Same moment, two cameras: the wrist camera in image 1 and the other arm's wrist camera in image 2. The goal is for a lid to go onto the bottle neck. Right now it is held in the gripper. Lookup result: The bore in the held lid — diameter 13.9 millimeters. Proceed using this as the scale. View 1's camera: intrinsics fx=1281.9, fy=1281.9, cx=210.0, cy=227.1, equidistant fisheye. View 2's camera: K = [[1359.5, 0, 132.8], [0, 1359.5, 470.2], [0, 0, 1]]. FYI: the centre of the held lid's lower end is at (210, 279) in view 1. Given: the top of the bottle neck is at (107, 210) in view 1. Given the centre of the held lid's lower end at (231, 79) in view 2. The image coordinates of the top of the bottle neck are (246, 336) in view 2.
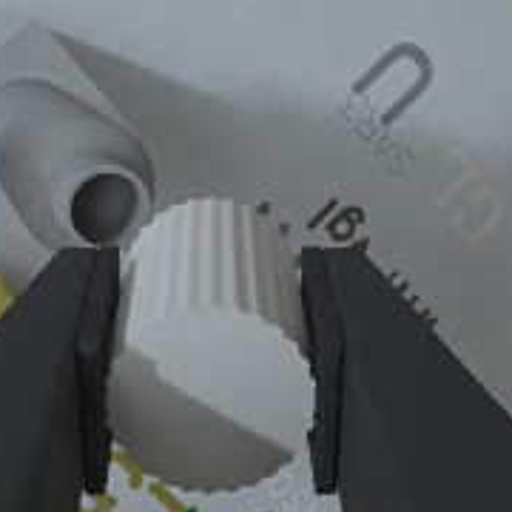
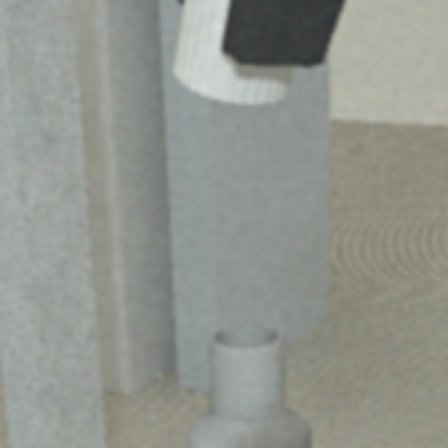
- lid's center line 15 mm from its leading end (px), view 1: (210, 341)
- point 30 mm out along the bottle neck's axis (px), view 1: (159, 262)
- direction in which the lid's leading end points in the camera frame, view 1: [0.00, -0.34, 0.94]
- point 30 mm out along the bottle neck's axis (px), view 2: (241, 145)
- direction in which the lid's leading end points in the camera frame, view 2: [-0.15, 0.79, 0.60]
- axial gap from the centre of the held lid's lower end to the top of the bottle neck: 39 mm
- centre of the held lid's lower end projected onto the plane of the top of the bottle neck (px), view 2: (238, 330)
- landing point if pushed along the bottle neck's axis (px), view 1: (131, 208)
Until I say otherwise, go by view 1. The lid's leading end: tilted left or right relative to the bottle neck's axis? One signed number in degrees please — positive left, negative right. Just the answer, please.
-15.1
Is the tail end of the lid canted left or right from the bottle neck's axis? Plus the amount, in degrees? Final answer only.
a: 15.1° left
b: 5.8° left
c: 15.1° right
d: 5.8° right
a
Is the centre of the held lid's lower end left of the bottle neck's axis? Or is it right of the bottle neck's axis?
right
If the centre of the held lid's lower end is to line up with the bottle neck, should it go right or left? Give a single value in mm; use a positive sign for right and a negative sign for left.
-3
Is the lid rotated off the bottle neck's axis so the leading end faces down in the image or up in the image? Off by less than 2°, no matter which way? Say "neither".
up
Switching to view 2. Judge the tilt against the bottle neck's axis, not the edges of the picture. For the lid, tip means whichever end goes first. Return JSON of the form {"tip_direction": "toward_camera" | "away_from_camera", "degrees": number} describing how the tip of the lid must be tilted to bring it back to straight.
{"tip_direction": "toward_camera", "degrees": 11.7}
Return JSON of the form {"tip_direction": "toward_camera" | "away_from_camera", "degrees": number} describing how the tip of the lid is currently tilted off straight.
{"tip_direction": "away_from_camera", "degrees": 11.7}
